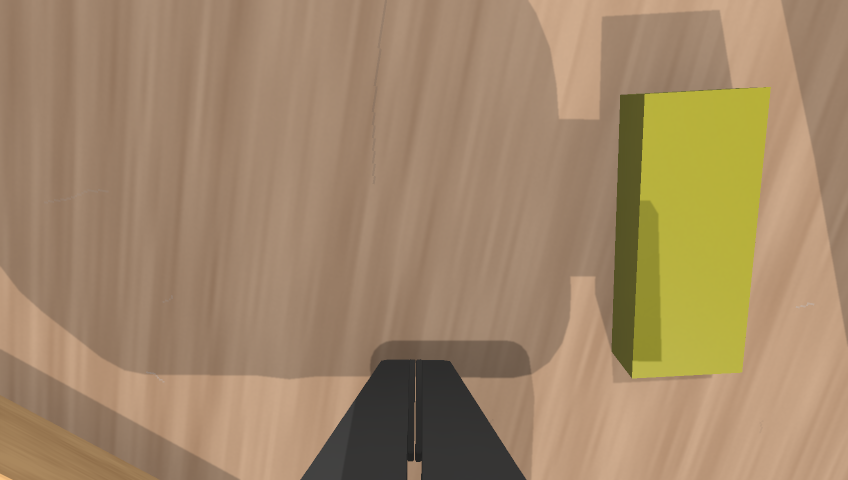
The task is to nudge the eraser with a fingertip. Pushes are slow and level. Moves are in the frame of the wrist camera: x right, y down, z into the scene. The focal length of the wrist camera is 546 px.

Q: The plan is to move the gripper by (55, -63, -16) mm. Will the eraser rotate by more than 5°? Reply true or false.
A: true
